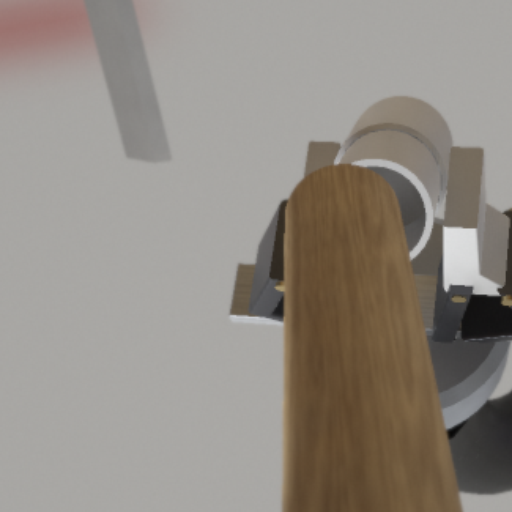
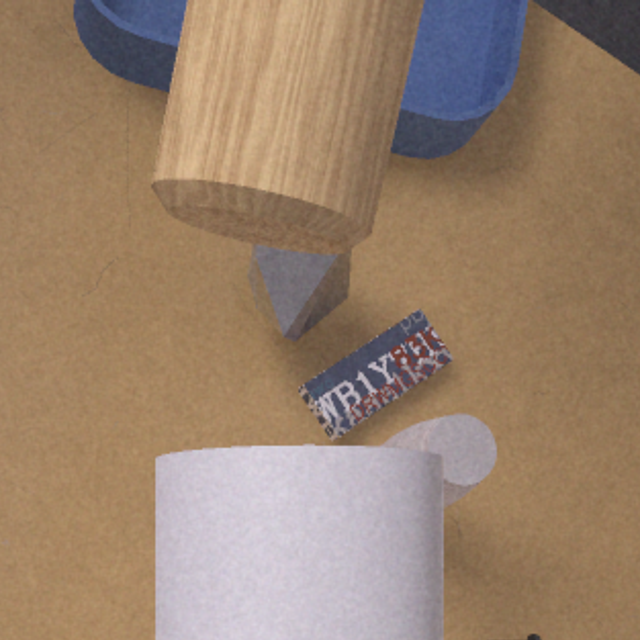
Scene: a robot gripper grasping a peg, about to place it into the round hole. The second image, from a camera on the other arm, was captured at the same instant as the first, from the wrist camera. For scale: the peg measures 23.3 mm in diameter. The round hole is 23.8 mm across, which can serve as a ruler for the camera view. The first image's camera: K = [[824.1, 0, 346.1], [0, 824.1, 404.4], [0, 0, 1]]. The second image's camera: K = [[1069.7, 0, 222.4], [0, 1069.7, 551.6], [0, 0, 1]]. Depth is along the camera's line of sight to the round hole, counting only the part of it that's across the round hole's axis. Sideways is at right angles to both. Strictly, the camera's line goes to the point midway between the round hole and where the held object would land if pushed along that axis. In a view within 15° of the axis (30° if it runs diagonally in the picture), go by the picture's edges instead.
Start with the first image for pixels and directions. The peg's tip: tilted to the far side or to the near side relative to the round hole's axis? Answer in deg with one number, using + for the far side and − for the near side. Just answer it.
-3

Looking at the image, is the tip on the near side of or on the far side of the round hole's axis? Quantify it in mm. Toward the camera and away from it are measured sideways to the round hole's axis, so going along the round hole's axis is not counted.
7 mm to the near side

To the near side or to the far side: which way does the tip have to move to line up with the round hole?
far side

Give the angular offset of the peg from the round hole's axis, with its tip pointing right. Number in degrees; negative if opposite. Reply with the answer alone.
-15

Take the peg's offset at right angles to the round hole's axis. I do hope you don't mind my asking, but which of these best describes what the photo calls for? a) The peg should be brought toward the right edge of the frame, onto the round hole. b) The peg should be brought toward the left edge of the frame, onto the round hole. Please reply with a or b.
a

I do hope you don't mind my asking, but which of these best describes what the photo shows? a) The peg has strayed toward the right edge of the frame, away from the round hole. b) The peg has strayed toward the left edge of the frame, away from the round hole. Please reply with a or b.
b
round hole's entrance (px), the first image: (375, 216)
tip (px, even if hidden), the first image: (342, 213)
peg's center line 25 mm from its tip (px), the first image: (348, 280)
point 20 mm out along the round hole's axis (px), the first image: (362, 249)
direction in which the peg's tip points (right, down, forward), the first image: [-0.05, -0.66, 0.75]
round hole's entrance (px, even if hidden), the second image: (297, 460)
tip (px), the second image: (257, 231)
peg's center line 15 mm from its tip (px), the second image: (288, 82)
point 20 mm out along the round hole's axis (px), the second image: (297, 250)
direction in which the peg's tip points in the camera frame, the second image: [-0.21, 0.97, 0.14]
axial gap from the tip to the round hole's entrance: 25 mm
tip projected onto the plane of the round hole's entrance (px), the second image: (257, 468)
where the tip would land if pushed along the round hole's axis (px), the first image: (360, 176)

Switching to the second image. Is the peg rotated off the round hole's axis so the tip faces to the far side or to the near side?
far side

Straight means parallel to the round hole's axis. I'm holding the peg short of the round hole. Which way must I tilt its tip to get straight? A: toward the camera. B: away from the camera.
A

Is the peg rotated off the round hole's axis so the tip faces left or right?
left
